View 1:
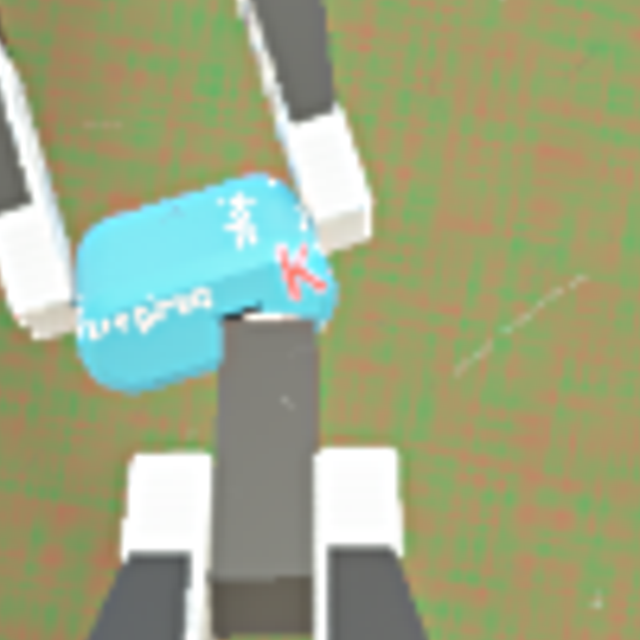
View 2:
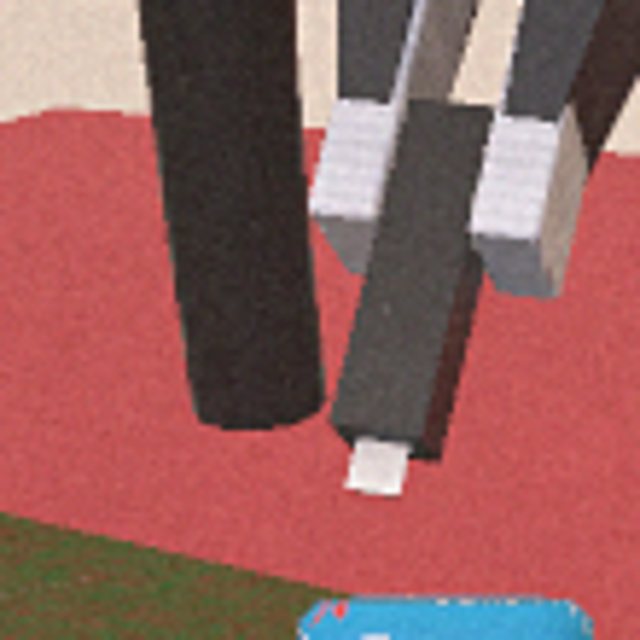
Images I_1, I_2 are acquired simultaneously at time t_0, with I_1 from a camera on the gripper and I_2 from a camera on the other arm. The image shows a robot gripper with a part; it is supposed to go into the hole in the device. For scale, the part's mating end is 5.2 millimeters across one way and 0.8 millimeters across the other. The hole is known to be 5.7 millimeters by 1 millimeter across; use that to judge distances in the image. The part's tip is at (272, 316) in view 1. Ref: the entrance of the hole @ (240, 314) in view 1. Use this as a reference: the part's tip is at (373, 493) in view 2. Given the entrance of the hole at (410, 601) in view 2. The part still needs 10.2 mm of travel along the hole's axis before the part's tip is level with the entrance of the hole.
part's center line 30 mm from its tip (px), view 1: (265, 543)
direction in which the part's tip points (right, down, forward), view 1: [-0.01, -0.68, 0.73]
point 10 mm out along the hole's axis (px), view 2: (408, 494)
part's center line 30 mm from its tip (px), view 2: (445, 192)
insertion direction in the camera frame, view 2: [0.00, 0.99, 0.14]
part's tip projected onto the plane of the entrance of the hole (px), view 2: (375, 604)
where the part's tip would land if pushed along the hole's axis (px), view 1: (261, 283)

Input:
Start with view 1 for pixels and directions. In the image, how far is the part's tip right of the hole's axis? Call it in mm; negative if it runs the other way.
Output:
3.0

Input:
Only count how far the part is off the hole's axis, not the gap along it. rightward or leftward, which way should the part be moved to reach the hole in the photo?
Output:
leftward

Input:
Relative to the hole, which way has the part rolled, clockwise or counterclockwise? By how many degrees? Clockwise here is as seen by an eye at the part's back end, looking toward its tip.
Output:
Hard to tell from this view: somewhere between 25 degrees clockwise and 8 degrees counterclockwise. A closer look or another angle would help.

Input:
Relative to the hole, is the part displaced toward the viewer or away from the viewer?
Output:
Toward the viewer

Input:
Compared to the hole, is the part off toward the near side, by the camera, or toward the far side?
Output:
Toward the near side, 2.6 mm.

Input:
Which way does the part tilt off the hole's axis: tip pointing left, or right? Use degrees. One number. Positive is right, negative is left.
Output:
12

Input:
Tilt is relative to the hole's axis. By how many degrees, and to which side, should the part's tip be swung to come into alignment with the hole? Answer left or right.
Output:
12 degrees, left

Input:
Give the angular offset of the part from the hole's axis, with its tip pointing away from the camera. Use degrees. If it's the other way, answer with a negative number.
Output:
-18
